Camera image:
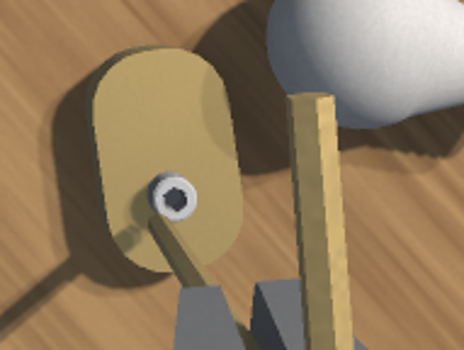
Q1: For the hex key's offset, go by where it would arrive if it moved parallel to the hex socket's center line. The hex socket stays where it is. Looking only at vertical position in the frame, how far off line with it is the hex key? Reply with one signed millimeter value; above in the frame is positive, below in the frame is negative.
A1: -3.3 mm

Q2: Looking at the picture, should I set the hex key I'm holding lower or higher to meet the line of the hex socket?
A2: higher

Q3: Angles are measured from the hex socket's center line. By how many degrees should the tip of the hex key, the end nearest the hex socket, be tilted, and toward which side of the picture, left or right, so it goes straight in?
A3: 3° to the left

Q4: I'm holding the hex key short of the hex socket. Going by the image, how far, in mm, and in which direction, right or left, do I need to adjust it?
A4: 2.5 mm, right

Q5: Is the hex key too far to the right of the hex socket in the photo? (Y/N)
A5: N

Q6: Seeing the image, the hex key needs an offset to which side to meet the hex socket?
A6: The right
